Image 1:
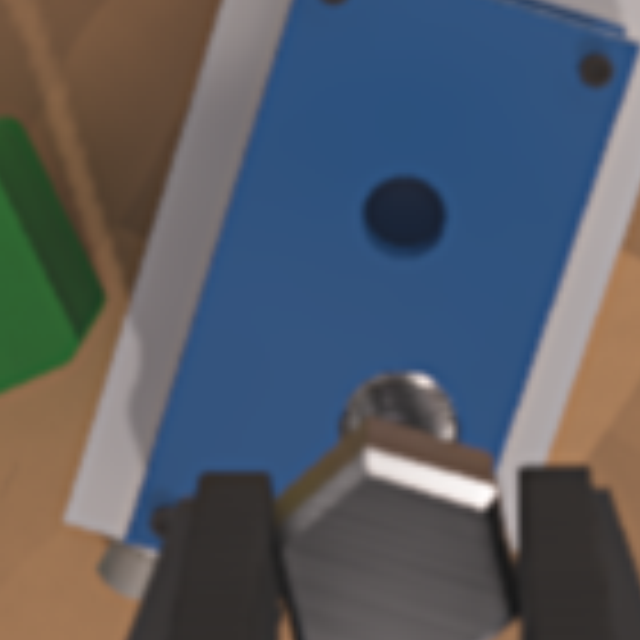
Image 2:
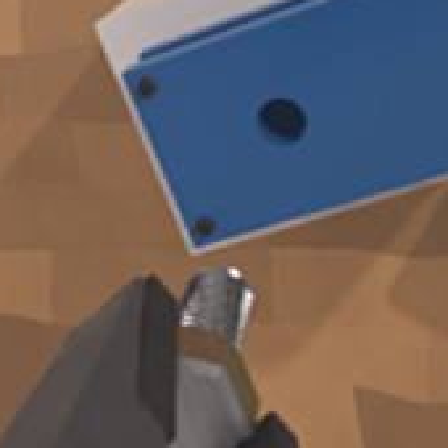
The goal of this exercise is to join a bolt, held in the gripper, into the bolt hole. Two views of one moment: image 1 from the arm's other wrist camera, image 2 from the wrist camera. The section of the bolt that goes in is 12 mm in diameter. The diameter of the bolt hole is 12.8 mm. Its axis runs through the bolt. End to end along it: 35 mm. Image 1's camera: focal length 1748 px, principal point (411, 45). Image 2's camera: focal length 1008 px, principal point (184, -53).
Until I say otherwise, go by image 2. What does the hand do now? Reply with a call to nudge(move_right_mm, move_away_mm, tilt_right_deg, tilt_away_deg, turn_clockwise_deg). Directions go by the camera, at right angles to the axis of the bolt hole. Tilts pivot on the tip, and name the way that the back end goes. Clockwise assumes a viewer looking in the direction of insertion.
nudge(0.1, -0.2, 0, 0, 0)
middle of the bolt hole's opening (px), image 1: (404, 217)
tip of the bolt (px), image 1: (399, 427)
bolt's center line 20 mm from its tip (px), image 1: (397, 508)
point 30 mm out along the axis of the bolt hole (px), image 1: (403, 271)
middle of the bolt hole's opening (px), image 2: (281, 121)
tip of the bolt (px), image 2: (219, 296)
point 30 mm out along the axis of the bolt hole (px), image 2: (265, 166)
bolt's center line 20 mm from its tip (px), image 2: (195, 362)
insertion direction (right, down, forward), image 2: [0.21, -0.17, 0.96]
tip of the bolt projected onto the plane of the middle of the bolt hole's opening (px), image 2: (280, 122)
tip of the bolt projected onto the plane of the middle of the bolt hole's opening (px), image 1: (404, 216)
